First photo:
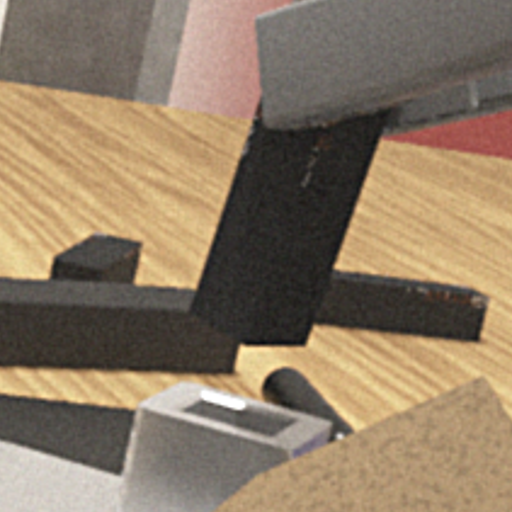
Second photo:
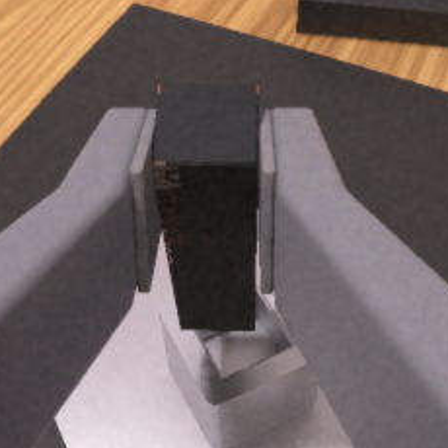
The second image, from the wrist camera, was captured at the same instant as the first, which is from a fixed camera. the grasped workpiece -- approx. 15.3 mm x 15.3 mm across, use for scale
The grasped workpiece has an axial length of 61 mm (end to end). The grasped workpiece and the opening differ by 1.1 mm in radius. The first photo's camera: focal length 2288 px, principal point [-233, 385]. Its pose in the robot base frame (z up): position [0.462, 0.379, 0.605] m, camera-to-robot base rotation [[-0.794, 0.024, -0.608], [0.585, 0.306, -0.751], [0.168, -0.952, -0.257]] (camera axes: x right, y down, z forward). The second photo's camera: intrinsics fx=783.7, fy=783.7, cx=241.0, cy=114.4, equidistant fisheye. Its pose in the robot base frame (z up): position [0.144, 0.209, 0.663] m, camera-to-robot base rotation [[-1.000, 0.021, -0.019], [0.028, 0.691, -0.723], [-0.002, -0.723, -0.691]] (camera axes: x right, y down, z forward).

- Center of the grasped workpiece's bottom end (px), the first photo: [246, 330]
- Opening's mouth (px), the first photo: [236, 414]
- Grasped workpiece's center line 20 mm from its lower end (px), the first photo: [282, 226]
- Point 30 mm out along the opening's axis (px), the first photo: [273, 254]
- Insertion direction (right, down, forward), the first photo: [-0.17, 0.95, 0.26]
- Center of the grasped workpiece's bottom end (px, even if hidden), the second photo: [218, 298]
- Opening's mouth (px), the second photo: [240, 330]
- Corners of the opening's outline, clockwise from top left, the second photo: [189, 316], [256, 288], [292, 344], [223, 375]
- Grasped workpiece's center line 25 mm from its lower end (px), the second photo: [214, 240]
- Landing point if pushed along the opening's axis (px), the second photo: [220, 337]
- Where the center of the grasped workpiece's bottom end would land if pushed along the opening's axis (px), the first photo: [226, 417]

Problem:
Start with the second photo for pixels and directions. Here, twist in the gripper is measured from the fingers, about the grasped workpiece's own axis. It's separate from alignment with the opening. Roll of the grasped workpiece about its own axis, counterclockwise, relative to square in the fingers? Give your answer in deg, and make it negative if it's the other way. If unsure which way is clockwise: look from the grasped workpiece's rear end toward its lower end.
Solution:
-1

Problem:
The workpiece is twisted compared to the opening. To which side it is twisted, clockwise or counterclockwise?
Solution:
Clockwise

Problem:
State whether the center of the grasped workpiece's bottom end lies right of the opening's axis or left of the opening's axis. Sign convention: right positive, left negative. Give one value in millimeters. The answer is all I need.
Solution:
-4.5

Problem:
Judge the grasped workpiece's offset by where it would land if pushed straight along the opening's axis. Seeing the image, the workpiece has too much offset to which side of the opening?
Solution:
The left

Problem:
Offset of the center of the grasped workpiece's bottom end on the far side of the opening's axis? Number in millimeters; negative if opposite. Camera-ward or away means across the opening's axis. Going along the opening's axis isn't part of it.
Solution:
-1.6

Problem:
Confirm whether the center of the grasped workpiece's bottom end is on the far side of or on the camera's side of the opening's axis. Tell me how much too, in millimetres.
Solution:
1.6 mm to the camera's side

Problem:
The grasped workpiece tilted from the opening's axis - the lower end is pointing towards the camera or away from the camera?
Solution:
Away

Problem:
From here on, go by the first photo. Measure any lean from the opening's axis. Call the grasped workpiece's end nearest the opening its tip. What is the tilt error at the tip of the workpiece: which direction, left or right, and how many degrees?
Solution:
Left, 6°

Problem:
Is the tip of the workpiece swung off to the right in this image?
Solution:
No.
